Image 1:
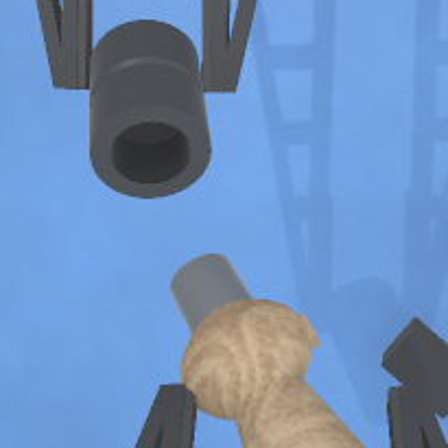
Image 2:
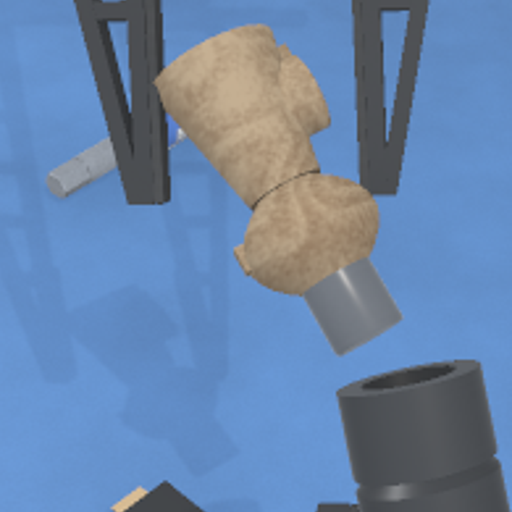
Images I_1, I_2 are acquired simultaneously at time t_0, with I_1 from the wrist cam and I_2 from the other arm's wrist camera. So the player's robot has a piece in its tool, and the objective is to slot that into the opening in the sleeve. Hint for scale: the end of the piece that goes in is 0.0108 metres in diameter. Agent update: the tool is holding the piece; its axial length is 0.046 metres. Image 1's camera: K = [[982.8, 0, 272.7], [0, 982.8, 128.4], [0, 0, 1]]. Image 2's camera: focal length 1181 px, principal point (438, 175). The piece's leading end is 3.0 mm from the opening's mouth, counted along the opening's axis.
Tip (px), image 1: (199, 276)
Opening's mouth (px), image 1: (151, 153)
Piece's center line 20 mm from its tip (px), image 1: (256, 377)
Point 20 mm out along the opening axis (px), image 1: (158, 252)
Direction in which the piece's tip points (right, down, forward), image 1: [-0.46, -0.65, 0.61]
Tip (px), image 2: (370, 337)
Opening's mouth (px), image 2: (408, 377)
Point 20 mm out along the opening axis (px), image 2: (376, 212)
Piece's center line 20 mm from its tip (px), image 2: (300, 215)
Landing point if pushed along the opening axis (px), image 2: (375, 358)
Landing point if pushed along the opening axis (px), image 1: (198, 262)

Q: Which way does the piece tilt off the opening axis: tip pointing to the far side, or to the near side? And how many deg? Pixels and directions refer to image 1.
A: 8° to the near side

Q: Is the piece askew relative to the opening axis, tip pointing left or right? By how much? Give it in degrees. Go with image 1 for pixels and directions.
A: 19° left

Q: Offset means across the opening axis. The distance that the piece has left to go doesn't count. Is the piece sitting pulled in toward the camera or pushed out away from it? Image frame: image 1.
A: Pushed out away from the camera, 24 mm.

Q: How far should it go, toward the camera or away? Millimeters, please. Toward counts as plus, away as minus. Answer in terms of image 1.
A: +24 mm
